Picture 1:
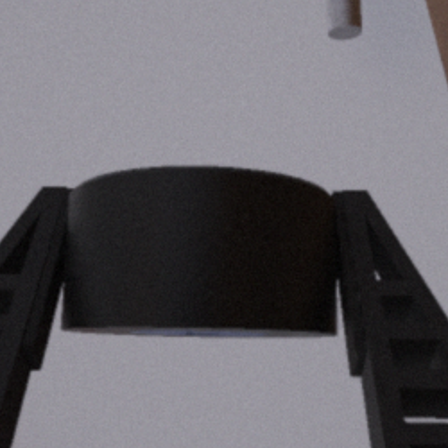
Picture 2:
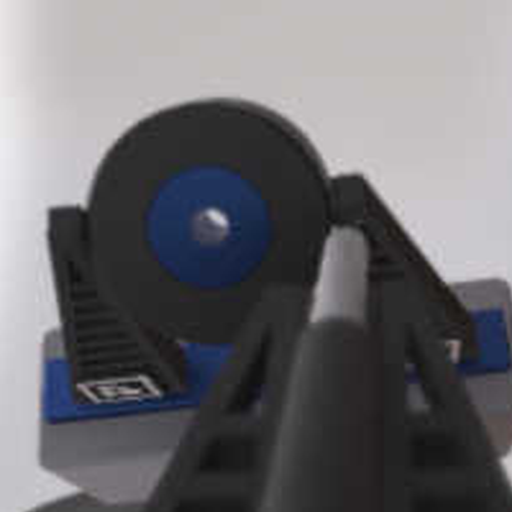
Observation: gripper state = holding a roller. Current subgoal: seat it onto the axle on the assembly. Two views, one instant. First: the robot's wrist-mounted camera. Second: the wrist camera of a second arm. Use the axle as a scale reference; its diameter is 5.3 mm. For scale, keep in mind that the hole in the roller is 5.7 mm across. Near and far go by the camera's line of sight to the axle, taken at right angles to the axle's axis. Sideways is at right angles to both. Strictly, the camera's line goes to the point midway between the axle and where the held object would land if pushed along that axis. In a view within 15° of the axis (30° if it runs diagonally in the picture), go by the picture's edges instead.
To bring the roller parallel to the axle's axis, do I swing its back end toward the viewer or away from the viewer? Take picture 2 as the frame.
Toward

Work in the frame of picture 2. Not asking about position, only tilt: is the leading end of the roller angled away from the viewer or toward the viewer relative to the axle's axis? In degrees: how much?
Toward, 3°

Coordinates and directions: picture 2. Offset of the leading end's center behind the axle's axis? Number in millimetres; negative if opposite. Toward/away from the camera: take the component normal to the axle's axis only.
+11.7

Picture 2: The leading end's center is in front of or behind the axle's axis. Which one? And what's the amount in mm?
Behind, 11.7 mm

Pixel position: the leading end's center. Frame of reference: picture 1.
(202,199)

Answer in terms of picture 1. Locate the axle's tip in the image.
(344,32)

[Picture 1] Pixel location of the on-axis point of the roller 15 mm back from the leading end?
(200,302)

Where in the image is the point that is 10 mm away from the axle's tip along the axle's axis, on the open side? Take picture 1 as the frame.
(347,95)

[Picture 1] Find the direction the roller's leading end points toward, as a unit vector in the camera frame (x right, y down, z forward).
[0.02, -0.97, 0.23]

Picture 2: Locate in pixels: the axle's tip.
(346,248)

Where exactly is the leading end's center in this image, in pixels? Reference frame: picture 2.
(209,228)

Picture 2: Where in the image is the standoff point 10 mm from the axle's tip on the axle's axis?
(348,231)

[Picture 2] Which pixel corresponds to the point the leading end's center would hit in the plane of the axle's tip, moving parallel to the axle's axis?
(177,269)

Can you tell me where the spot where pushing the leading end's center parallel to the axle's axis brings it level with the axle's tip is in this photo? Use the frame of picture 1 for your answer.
(201,34)

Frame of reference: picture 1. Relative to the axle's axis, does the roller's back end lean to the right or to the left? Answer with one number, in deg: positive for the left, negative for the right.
+1
